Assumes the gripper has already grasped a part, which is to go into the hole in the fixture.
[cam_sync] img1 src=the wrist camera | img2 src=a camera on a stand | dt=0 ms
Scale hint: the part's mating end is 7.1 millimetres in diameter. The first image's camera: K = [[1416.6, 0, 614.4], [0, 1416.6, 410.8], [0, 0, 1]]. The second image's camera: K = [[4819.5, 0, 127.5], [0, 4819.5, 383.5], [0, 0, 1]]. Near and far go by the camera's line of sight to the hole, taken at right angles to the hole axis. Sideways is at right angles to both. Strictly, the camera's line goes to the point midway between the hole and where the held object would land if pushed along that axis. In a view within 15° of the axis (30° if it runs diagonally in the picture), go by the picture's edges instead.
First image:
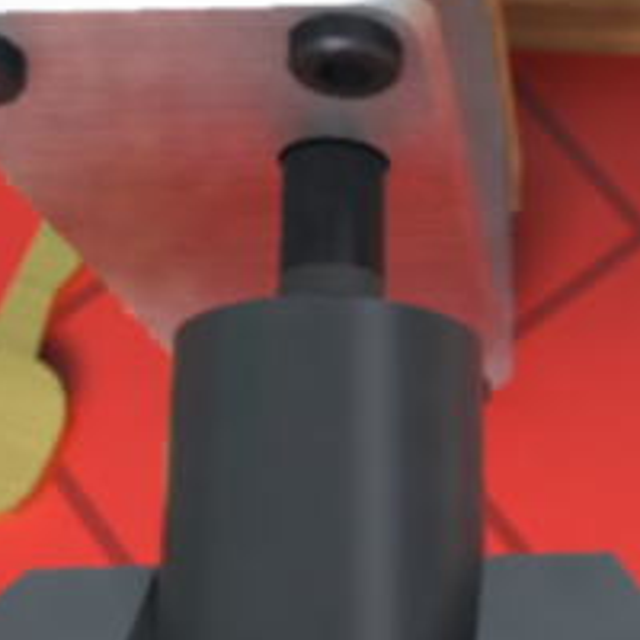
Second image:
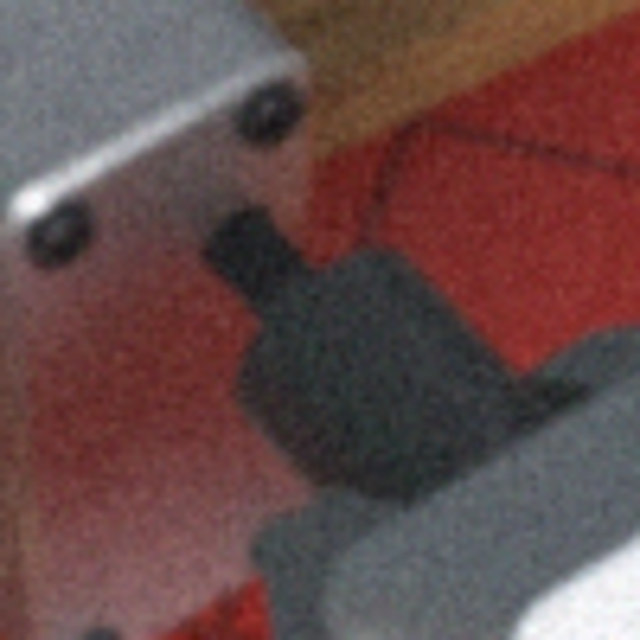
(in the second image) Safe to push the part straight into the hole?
Yes. It's lined up and straight, so push it straight in.
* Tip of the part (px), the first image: [334, 165]
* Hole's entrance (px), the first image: [334, 162]
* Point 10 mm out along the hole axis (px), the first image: [330, 298]
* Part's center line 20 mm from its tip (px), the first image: [329, 444]
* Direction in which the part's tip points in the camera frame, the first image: [-0.04, -0.96, 0.28]
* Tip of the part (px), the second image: [237, 239]
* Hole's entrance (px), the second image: [236, 236]
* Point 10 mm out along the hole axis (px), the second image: [301, 309]
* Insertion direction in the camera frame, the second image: [-0.57, -0.66, 0.50]
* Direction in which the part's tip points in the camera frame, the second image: [-0.57, -0.65, 0.50]
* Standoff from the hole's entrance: 0.2 mm
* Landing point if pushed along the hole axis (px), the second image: [236, 237]
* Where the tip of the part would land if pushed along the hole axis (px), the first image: [334, 163]
